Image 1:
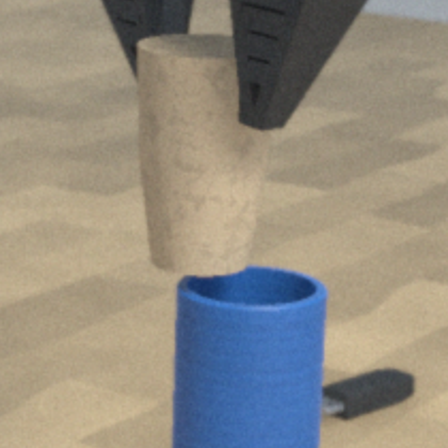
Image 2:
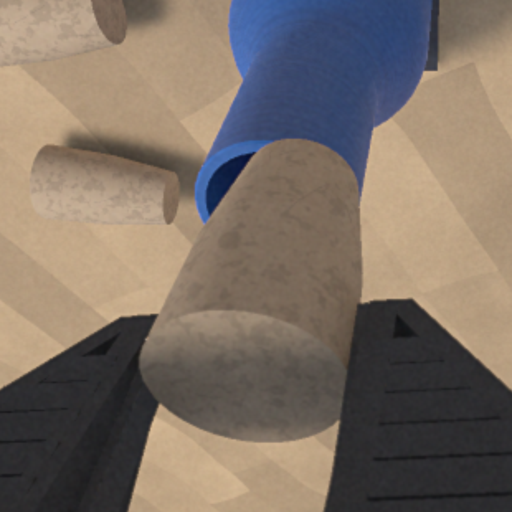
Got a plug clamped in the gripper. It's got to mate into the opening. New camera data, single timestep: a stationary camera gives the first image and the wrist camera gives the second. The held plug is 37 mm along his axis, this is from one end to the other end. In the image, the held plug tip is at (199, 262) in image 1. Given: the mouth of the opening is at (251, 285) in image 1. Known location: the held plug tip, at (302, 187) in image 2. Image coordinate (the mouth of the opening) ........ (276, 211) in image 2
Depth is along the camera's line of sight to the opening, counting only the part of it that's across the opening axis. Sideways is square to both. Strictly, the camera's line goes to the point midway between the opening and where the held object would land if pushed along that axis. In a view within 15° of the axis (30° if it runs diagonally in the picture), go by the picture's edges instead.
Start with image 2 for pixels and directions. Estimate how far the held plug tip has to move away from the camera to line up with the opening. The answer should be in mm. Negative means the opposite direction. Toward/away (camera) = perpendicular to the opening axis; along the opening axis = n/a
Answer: 8.7

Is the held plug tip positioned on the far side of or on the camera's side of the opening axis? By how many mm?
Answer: Camera's side, 8.7 mm

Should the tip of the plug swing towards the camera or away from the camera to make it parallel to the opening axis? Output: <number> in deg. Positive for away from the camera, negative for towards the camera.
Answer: 0.0

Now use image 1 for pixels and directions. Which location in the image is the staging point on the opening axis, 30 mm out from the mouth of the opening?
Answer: (258, 112)

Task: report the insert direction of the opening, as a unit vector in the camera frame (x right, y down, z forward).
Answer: [-0.02, 0.96, 0.29]

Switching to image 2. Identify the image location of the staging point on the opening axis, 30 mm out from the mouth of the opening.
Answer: (231, 353)

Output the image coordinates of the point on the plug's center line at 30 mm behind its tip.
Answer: (260, 336)

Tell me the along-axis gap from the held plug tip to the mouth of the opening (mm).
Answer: 3.4 mm

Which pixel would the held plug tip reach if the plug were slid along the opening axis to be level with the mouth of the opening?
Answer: (306, 174)

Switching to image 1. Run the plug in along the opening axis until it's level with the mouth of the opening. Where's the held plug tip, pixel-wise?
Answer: (198, 281)
